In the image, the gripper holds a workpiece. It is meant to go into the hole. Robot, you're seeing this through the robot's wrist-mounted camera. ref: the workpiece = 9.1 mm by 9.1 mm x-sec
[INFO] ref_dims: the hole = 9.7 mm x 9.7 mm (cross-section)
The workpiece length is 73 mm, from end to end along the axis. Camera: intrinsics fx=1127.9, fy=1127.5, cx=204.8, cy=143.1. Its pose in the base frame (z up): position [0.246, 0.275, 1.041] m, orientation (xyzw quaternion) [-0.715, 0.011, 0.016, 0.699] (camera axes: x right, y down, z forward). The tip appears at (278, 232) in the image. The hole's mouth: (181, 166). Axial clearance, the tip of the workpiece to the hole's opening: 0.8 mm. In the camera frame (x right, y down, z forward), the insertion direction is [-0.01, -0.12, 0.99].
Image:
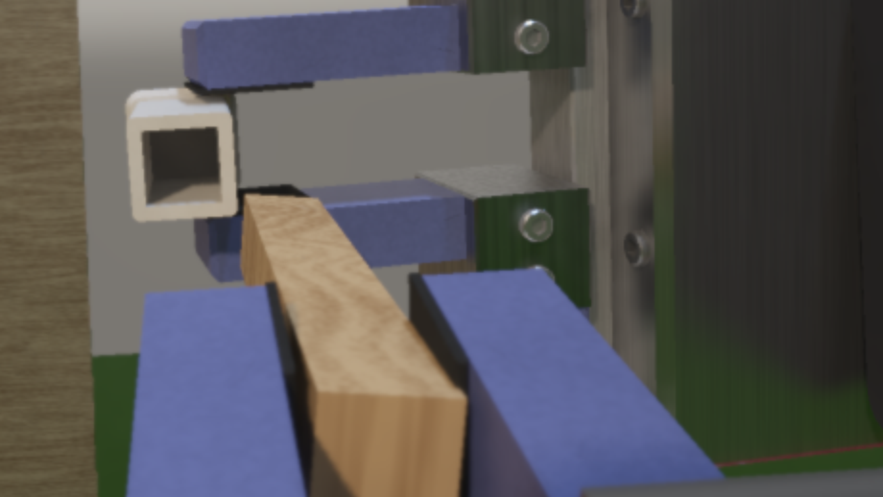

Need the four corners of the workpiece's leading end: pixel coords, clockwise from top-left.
(245, 194), (317, 198), (312, 269), (240, 265)

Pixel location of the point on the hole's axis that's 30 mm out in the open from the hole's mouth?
(178, 210)

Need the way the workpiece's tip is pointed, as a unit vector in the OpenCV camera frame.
[-0.03, -0.12, 0.99]

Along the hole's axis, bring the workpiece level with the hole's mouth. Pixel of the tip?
(278, 231)

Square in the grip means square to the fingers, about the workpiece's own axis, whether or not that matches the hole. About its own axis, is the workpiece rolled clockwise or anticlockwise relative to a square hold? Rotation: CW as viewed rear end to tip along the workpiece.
Clockwise

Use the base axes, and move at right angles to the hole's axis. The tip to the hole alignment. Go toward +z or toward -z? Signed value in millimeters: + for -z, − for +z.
-8.6

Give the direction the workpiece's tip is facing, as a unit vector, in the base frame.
[-0.03, 0.99, 0.10]

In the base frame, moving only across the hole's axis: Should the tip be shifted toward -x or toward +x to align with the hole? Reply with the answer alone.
-x

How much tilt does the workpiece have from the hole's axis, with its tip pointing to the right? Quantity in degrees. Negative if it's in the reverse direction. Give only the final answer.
-0.9

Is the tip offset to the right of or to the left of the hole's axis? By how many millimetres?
12.2 mm right

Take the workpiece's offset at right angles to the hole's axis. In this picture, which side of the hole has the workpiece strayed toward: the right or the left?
It has strayed toward the right.

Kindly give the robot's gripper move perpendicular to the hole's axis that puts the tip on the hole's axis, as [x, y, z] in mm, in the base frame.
[-11.9, -1.0, 8.6]

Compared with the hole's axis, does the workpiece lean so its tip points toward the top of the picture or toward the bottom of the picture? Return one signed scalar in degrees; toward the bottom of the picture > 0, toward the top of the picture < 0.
0.1

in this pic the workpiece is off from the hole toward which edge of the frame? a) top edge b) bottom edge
b

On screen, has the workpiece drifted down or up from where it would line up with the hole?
Down

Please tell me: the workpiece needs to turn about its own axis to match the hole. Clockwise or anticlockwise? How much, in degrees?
7.0° anticlockwise

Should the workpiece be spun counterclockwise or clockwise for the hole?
Counterclockwise
